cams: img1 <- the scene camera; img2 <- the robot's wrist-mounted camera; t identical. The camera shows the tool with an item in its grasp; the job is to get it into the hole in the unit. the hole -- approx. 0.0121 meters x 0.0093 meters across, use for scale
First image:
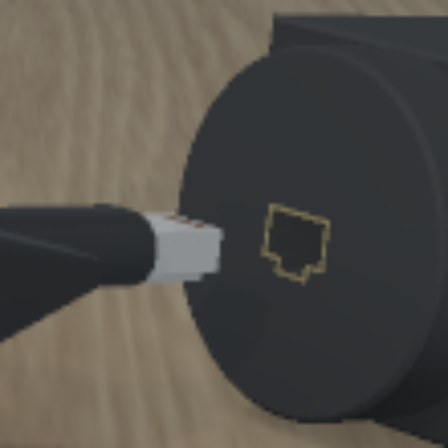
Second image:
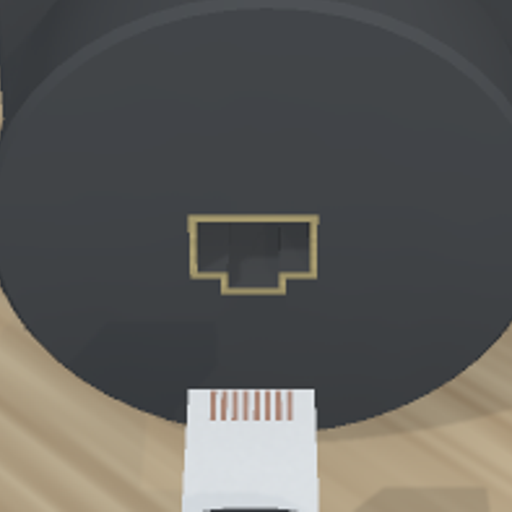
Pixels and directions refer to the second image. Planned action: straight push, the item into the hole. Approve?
Yes. It's lined up and straight, so push it straight in.
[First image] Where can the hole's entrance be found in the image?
[296, 238]
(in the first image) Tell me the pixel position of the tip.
[195, 242]
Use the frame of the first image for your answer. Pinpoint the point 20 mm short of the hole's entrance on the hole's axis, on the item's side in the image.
[205, 241]
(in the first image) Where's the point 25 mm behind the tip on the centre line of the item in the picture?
[75, 246]
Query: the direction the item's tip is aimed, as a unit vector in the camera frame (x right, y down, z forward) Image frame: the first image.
[0.73, 0.05, 0.68]
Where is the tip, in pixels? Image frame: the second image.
[251, 412]
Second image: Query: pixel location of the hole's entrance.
[253, 247]
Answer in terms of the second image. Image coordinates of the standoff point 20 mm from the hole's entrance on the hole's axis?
[251, 392]
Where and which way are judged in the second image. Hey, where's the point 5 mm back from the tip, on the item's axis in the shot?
[251, 455]
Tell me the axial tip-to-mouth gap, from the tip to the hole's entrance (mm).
22.3 mm
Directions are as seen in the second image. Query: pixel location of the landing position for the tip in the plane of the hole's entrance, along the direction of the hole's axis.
[253, 248]
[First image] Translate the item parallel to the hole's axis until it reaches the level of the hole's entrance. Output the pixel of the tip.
[295, 239]
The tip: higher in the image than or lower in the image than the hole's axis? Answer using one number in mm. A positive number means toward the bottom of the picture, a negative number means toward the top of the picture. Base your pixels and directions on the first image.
0.1
